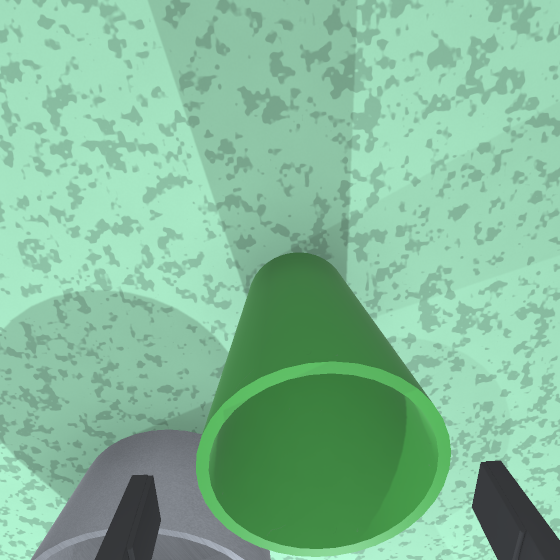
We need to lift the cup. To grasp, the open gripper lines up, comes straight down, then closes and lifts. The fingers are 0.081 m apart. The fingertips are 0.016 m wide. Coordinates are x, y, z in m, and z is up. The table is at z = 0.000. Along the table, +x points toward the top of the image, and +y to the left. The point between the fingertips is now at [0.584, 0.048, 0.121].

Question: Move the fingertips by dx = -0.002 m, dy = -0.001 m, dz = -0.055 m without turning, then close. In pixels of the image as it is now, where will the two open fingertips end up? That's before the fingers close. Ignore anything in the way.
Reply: [193, 376] and [412, 368]

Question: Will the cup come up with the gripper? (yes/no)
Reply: yes
